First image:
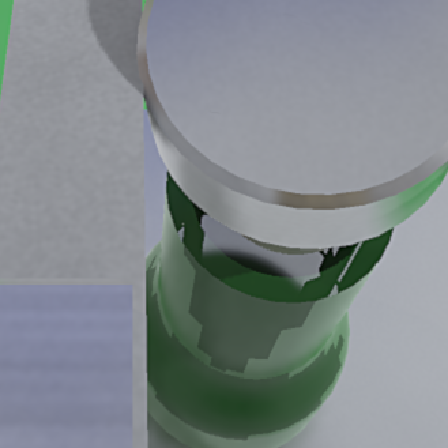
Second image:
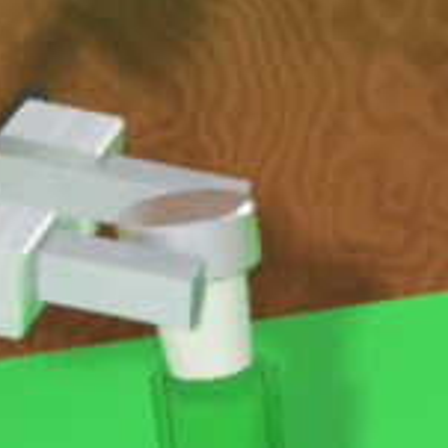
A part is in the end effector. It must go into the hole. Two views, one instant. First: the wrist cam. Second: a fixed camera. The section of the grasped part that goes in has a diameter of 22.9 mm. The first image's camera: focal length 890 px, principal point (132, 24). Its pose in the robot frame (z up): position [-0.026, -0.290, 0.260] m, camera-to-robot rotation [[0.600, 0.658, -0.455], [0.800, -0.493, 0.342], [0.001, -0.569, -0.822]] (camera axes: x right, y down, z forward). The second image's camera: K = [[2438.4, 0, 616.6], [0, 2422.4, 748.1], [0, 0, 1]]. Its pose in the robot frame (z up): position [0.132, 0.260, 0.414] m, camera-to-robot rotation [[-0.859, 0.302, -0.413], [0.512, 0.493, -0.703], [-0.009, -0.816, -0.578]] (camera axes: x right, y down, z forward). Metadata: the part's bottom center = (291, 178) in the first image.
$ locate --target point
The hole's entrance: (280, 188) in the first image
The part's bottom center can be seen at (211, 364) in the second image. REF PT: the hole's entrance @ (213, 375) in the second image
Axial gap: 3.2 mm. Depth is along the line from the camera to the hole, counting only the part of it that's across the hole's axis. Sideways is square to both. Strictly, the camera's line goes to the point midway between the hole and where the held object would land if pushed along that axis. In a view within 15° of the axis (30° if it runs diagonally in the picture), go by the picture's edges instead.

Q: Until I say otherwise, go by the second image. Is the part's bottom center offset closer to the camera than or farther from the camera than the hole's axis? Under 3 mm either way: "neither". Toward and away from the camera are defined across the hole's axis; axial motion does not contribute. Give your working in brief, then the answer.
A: The second image: bottom at (211, 364), hole at (213, 375)
The first image: bottom at (291, 178), hole at (280, 188)
Let g be the gap along the axis, d the offset away from the second image's camera, and s the offset to the right in the second image
s ≈ -0.3 mm
In the second image it looks 2.5 mm out along the axis: 0.9 g + 0.44 d = 2.5
In the first image it looks 0.9 mm across the axis (right is positive): -0.78 d - 0.62 s = 0.9
Solving: g = 3.2 mm, d = -0.9 mm
So: neither
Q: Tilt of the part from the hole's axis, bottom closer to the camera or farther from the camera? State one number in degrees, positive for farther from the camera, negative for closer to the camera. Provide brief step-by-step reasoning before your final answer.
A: Bottom at (211, 364)
30 mm back along its center line: (189, 242)
If it were straight, that would be at (197, 247)
The difference has a component of 6.9 px farther from the camera
At about 1.73 px/mm, that's 6.9 / 1.73 = 4.0 mm
Its rear end leans asin(4.0 / 30) = 8° that way, so its bottom points closer to the camera
So: -8
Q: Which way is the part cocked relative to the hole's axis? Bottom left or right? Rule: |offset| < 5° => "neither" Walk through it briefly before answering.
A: Bottom at (211, 364)
30 mm back along its center line: (189, 242)
If it were straight, that would be at (197, 247)
The difference has a component of 7.2 px left
At about 4.37 px/mm, that's 7.2 / 4.37 = 1.6 mm
Its rear end leans asin(1.6 / 30) = 3° that way, so its bottom points right
So: neither
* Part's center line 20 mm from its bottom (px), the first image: (298, 116)
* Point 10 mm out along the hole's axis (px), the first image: (291, 154)
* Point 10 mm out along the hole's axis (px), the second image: (209, 337)
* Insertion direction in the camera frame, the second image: [0.01, 0.82, 0.58]
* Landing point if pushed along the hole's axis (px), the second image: (212, 377)
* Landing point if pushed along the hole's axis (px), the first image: (287, 188)
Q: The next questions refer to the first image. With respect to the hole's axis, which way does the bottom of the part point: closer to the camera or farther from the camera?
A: Farther
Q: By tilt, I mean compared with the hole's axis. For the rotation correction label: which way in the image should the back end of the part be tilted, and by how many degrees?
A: Right, 4°
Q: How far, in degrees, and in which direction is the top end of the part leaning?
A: 4° to the left
